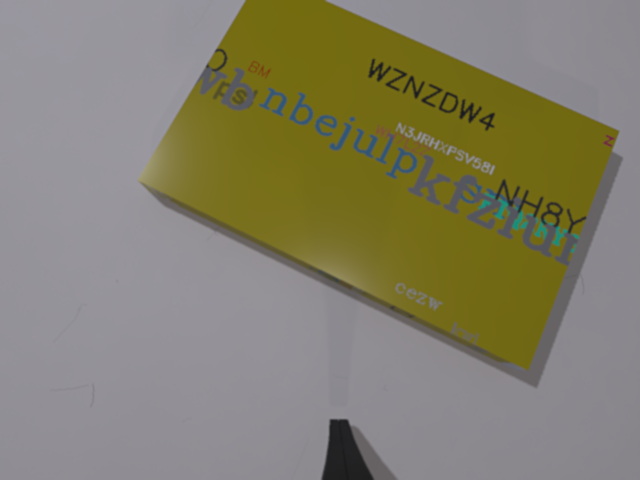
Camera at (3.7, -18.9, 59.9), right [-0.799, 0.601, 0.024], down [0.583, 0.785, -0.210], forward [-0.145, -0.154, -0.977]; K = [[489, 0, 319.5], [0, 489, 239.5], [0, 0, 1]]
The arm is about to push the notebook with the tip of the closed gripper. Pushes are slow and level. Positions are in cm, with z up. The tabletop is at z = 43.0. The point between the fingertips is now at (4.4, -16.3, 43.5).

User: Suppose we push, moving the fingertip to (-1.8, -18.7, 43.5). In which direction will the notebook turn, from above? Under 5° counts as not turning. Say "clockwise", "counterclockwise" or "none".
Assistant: counterclockwise
